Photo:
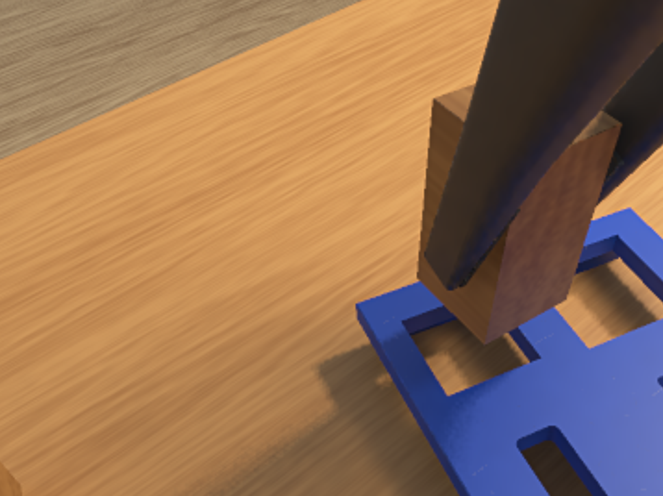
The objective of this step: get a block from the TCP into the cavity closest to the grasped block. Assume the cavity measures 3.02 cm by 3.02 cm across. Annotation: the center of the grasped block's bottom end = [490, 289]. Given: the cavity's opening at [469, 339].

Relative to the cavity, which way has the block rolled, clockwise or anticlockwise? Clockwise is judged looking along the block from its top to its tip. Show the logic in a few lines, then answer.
Across its tip, its midline runs from [457, 258] to [526, 322]
Matched to the cavity, that would run from [465, 255] to [518, 325]
So it's rolled about 10° anticlockwise
Final answer: anticlockwise

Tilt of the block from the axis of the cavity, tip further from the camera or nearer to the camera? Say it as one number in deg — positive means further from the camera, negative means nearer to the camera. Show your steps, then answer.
Tip at [490, 289]
10 mm back along its center line: [496, 262]
If it were straight, that would be at [493, 263]
The difference has a component of 0.8 px further from the camera
At about 2.64 px/mm, that's 0.8 / 2.64 = 0.3 mm
Its top leans asin(0.3 / 10) = 2° that way, so its tip points nearer to the camera
Final answer: -2

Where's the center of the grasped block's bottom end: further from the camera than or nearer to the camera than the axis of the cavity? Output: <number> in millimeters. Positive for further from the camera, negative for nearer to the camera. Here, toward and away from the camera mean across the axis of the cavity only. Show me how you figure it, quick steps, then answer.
Tip at [490, 289], cavity at [469, 339]
Gap along the axis ≈ 17.6 mm
Pushed straight in, it lands at [485, 330]
Its miss has a component of 10.4 px further from the camera
Scale that way ≈ 2.61 px/mm
Offset = 10.4 / 2.61 = 4.0 mm
Final answer: 4.0

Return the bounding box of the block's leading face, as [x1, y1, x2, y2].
[416, 240, 566, 345]

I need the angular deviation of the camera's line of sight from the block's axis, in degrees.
46°

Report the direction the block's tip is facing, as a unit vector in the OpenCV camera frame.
[-0.05, 0.66, 0.75]

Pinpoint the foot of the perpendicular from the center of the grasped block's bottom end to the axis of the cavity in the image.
[473, 298]
